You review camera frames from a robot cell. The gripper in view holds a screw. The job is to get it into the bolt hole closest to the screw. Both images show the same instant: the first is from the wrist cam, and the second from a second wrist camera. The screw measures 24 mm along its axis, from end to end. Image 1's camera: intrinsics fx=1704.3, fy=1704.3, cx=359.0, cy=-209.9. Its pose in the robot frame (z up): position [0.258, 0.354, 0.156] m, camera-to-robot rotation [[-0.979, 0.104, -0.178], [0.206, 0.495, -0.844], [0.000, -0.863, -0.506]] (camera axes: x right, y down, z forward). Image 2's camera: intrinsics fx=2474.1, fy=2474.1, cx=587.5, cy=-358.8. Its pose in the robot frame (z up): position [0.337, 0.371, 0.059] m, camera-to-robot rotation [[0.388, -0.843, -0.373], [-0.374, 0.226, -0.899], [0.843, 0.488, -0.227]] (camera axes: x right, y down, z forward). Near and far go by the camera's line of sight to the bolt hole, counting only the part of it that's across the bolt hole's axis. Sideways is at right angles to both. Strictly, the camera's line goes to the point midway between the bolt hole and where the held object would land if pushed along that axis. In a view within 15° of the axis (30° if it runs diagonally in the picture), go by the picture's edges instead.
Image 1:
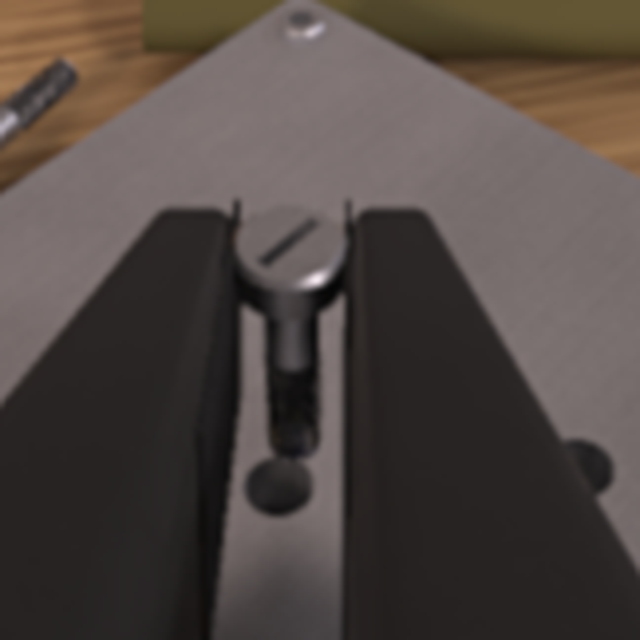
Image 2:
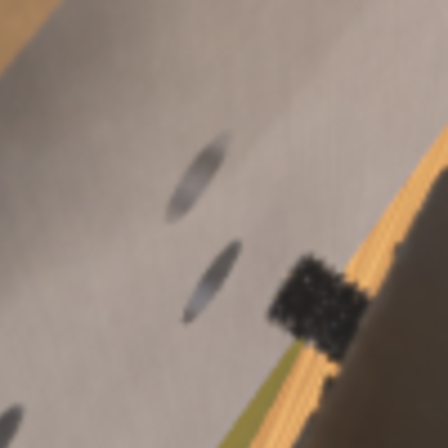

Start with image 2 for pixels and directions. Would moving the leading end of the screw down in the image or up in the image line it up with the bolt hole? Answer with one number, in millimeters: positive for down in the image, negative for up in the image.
-2.2
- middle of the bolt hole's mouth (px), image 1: [279, 486]
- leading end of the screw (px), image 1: [294, 440]
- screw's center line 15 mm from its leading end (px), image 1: [291, 321]
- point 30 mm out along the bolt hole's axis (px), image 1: [270, 249]
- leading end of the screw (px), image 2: [287, 284]
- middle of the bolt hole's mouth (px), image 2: [197, 178]
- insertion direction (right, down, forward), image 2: [-0.84, -0.49, 0.23]
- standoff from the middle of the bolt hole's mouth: 8.4 mm
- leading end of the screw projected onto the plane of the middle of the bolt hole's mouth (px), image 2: [173, 208]
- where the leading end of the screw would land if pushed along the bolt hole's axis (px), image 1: [296, 502]
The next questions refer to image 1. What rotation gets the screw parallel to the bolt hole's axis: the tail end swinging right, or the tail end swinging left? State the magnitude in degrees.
0 degrees
